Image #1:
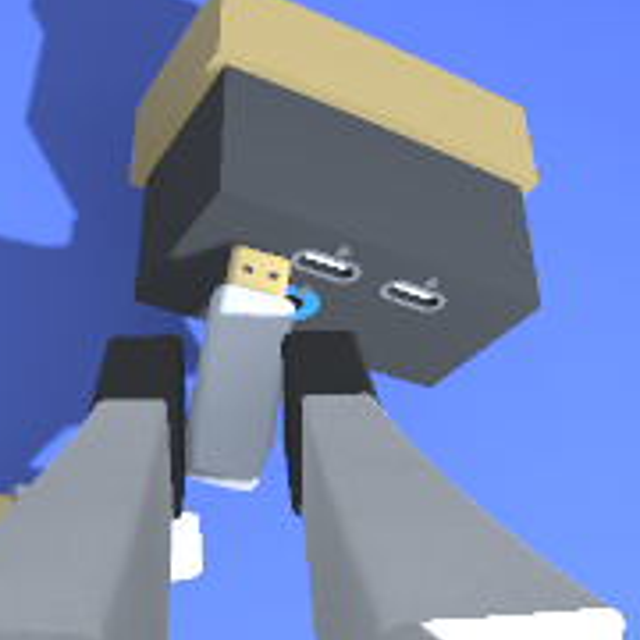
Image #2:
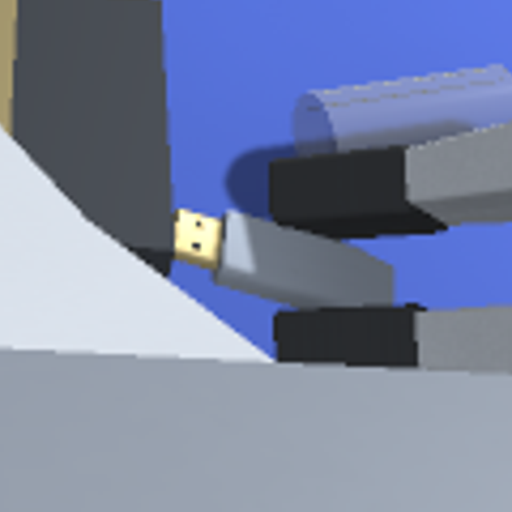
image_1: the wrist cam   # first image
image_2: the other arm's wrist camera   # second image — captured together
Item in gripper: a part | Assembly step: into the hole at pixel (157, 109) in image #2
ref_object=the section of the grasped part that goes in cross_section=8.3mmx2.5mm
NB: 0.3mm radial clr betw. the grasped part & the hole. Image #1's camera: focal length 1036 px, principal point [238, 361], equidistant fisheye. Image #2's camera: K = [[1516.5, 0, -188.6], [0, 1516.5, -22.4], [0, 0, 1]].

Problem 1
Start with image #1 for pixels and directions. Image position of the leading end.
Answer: [261, 255]

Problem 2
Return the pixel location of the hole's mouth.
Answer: [413, 296]

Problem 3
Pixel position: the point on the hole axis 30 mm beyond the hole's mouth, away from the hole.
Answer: [427, 483]

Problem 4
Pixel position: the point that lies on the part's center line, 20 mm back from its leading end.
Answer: [237, 389]

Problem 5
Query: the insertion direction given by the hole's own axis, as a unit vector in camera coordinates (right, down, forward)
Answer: [0.02, -0.86, 0.51]

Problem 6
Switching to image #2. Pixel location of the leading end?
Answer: [172, 232]

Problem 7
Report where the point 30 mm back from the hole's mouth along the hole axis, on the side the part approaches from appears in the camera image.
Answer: [349, 129]

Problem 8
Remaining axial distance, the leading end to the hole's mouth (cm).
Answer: 0.14 cm

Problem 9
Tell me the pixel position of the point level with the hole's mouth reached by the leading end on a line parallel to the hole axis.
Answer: [163, 231]

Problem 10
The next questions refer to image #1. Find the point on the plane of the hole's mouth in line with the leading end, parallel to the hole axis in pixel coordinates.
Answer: [262, 247]

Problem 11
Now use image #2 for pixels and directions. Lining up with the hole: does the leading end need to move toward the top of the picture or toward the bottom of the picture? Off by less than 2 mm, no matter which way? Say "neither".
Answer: Up

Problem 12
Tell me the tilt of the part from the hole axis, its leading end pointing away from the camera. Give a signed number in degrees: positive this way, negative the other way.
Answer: -4

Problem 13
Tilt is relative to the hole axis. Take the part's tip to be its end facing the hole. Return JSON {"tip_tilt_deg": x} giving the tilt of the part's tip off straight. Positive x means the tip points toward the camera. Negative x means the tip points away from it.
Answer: {"tip_tilt_deg": 4}

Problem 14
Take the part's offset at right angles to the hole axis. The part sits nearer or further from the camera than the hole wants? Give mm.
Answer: Nearer, 16.9 mm.

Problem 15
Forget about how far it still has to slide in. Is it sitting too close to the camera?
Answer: Yes

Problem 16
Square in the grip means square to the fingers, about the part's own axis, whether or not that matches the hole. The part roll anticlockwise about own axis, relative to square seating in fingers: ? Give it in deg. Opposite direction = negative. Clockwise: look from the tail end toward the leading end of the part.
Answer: -15

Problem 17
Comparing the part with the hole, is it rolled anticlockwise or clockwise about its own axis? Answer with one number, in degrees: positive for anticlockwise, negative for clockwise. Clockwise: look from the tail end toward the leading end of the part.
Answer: +12

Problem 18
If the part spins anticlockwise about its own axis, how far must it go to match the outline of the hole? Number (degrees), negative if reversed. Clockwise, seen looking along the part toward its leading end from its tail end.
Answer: -12

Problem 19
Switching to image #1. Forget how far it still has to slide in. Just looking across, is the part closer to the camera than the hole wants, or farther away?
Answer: closer

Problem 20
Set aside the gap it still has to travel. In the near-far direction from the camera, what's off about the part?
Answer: It's too near the camera.
